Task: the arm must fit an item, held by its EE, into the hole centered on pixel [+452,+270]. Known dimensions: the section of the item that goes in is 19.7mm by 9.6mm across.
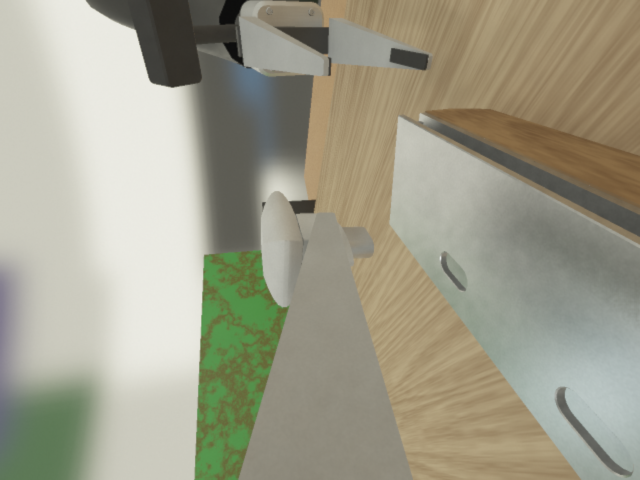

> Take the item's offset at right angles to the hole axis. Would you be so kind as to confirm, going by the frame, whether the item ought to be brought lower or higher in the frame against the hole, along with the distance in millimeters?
Lower, 19 mm

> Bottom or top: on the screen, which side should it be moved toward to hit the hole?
bottom

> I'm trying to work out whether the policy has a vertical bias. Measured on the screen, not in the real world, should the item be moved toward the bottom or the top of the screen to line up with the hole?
Bottom

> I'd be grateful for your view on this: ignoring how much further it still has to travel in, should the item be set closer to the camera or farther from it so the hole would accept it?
closer

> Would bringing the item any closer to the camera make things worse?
No

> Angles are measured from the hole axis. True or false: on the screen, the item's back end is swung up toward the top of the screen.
True

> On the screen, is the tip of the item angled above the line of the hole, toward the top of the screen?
No

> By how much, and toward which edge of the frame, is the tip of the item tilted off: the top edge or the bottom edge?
6° toward the bottom edge

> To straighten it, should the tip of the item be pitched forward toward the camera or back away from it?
The tip should be pitched forward toward the camera.

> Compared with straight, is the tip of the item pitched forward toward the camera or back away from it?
The tip is pitched back away from the camera.
